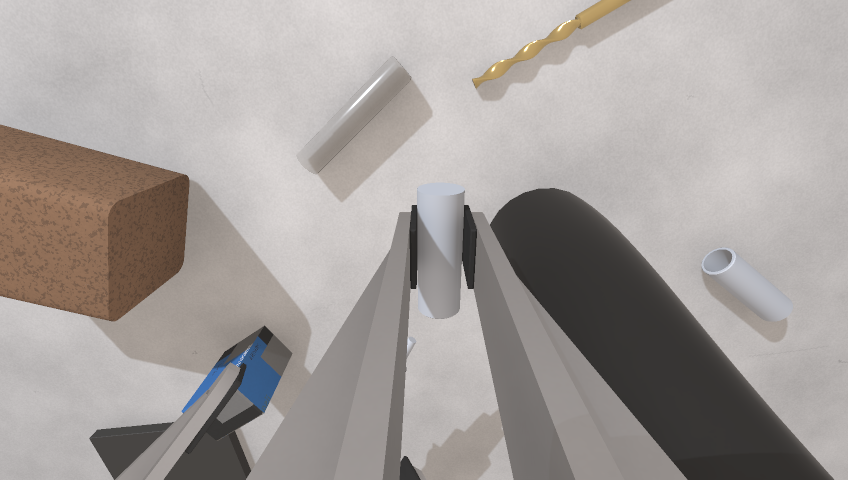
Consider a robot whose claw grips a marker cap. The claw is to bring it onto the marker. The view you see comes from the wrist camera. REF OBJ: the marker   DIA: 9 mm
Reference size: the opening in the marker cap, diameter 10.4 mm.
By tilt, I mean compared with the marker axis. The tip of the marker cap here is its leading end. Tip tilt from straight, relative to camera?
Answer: 12° away from the camera.

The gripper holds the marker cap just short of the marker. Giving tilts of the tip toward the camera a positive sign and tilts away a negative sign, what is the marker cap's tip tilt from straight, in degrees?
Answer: -12°

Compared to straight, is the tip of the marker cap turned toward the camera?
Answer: No

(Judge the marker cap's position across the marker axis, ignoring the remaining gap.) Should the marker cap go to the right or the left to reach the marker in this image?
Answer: The left

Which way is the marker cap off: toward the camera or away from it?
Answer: Toward the camera, 1.3 mm.

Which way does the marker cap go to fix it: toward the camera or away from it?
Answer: Away from the camera, 1.3 mm.

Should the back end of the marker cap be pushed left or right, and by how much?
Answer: Right, 28°

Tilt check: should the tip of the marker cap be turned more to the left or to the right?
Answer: left

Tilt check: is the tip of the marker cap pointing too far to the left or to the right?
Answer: right
